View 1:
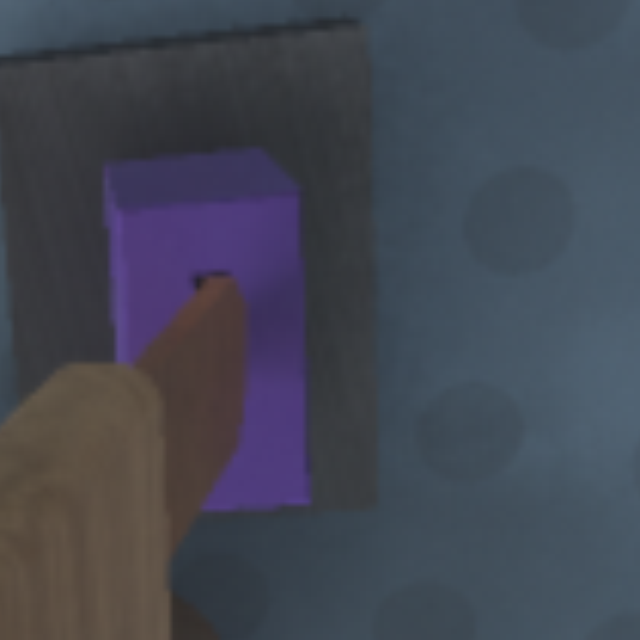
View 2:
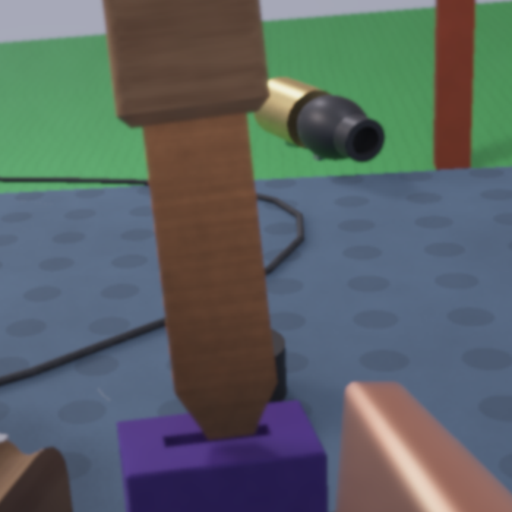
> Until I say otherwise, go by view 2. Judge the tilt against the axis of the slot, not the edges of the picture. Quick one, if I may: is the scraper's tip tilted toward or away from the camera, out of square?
Toward
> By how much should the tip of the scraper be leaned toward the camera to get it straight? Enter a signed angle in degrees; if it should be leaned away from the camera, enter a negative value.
-16°
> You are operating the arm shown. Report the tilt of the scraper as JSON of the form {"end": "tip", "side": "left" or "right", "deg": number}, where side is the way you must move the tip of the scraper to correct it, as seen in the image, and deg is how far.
{"end": "tip", "side": "left", "deg": 3}
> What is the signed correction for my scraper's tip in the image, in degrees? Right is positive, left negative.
-3°
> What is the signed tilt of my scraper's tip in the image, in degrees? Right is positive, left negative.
3°
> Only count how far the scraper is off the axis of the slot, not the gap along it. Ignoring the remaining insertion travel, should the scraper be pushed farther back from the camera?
Yes.
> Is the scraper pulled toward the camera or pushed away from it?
pulled
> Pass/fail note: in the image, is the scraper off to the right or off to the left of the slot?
Off to the right
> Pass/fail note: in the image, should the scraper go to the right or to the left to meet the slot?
To the left
